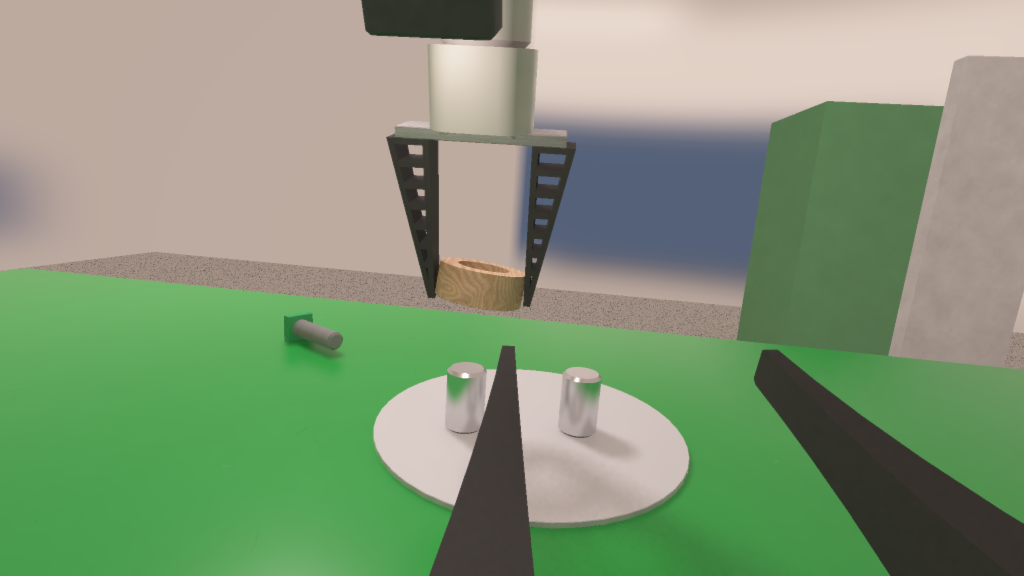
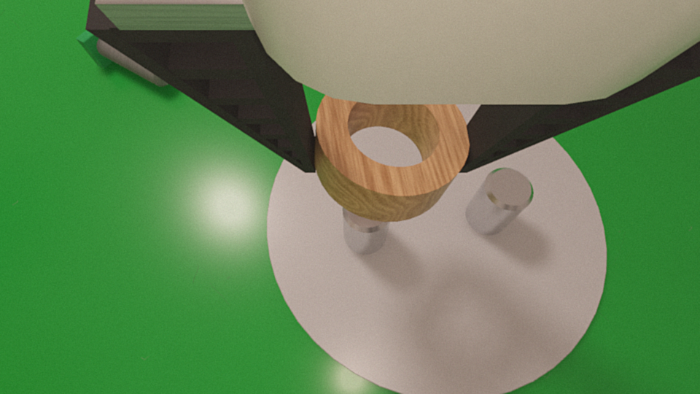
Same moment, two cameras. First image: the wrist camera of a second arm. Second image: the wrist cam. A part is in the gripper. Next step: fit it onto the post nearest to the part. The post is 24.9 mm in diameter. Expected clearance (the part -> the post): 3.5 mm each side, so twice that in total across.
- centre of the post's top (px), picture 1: (467, 367)
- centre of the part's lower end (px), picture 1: (478, 299)
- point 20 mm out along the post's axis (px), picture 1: (469, 337)
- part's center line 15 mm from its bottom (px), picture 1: (482, 275)
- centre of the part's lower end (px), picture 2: (382, 159)
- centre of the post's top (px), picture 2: (367, 207)
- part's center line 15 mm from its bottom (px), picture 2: (390, 136)
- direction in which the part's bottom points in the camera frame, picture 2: [-0.12, 0.46, 0.88]
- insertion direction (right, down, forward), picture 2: [0.00, 0.44, 0.90]
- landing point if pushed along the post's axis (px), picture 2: (375, 206)
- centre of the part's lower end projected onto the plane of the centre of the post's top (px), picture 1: (474, 368)
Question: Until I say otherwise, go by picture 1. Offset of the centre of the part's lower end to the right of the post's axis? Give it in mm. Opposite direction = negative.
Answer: 4.2
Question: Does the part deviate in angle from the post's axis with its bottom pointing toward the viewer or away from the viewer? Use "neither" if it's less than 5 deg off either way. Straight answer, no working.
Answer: neither
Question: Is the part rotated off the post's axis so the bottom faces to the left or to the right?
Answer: left
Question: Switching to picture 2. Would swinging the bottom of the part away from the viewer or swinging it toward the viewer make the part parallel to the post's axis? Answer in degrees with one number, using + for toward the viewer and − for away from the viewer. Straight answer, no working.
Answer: -3
